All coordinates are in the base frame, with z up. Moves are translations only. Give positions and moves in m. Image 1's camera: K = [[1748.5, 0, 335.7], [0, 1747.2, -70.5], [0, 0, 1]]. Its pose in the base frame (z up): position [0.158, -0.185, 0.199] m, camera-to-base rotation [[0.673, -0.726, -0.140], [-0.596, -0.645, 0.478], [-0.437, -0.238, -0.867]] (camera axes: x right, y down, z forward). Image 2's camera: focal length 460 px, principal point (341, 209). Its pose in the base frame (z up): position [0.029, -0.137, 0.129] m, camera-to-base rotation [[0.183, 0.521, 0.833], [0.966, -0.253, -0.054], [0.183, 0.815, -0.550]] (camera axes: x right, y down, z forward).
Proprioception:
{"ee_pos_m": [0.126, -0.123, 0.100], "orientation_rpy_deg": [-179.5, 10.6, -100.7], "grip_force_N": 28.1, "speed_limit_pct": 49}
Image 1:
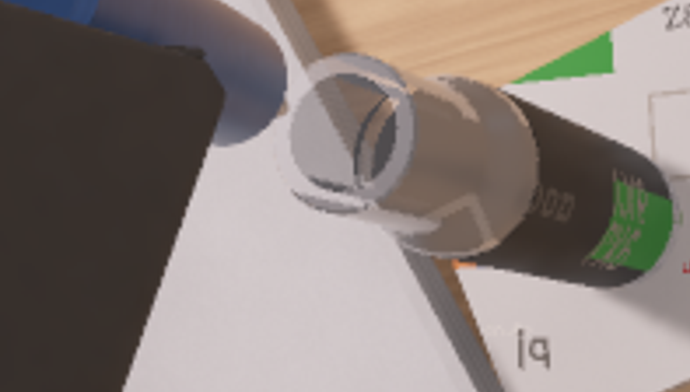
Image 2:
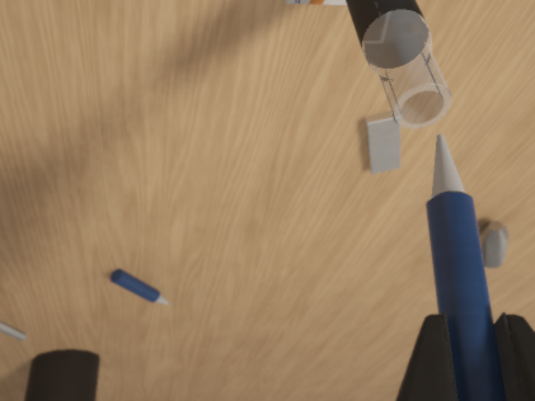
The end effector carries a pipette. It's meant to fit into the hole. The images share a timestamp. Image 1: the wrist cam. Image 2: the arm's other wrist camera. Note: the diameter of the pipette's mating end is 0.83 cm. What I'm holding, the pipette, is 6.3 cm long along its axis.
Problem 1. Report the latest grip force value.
28.1 N
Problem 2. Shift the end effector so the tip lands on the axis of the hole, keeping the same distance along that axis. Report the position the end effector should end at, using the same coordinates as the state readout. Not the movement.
[0.126, -0.124, 0.100]
